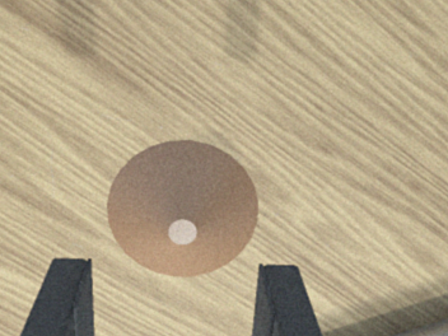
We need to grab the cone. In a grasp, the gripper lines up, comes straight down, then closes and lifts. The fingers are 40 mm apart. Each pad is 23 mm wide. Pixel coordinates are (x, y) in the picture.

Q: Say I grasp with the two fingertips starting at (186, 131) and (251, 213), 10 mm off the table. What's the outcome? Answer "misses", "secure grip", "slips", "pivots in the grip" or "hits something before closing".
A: slips
